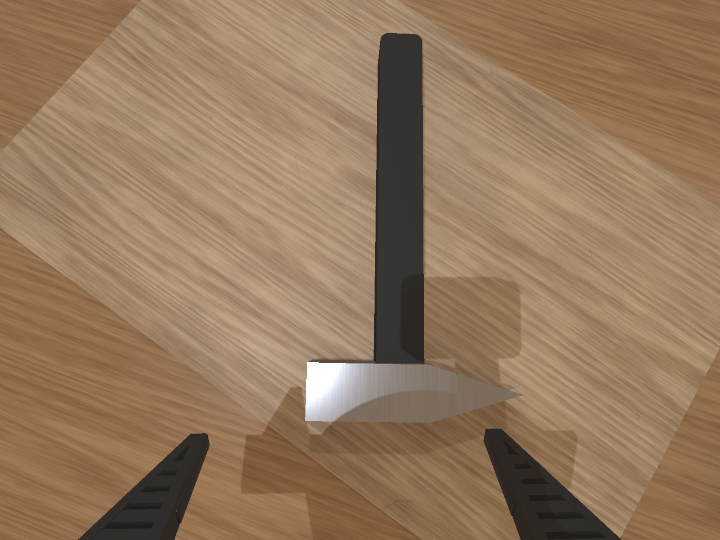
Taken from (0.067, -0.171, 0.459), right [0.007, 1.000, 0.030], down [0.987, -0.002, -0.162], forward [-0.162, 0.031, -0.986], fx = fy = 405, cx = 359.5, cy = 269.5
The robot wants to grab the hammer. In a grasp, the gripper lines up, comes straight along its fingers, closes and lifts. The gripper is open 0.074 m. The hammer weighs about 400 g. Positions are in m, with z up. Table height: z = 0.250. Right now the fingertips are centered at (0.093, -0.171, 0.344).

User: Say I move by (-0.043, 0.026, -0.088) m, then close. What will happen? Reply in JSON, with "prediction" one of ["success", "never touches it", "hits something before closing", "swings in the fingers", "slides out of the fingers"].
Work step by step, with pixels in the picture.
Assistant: Open fingertips: (325, 303) and (472, 302)
Their height above the table: 0.006 m
Way in: clear.
The fingers overlap it by 0.017 m from their tips.
Width at the pads: 0.022 m
Once gripped, the pads press on it head-on.
Weight: about 400 g
Center of mass: (392, 366)
The pads can hold that.
Answer: {"prediction": "success"}

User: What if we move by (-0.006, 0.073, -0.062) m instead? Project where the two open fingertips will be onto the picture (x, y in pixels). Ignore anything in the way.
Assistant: (432, 385) and (603, 383)

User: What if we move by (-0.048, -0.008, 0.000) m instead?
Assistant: (188, 260) and (446, 259)

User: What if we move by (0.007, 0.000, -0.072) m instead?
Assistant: (263, 416) and (431, 413)

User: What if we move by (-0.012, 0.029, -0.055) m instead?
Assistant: (328, 372) and (507, 370)

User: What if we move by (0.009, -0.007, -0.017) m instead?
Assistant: (203, 458) and (445, 454)

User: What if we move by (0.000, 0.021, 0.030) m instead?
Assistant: (264, 475) and (635, 468)

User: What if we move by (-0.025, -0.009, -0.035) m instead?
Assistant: (219, 342) and (424, 341)

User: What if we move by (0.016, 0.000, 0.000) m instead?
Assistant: (205, 502) and (487, 496)
